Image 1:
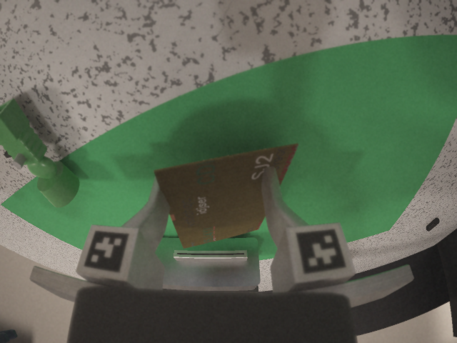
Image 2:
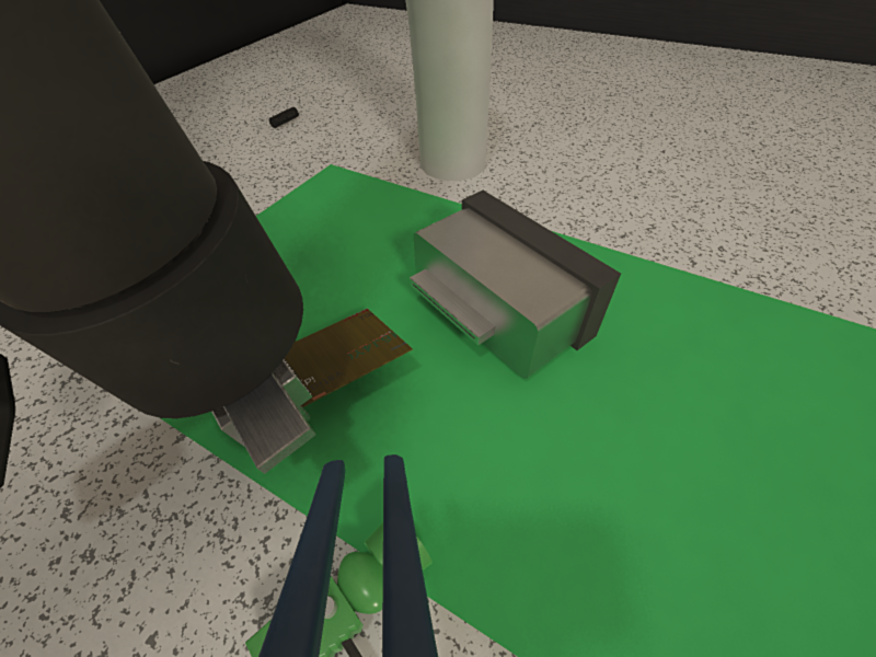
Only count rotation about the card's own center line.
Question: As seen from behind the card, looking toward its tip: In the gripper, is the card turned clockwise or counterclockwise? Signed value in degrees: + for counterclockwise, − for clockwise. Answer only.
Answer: 16
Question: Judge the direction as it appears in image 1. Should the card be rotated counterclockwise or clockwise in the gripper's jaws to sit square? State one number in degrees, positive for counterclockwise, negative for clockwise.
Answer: -16
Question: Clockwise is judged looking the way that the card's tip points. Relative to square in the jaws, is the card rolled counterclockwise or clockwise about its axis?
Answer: Counterclockwise
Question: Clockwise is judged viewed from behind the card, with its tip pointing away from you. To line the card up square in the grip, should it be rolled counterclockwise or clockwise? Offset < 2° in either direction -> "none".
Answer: Clockwise
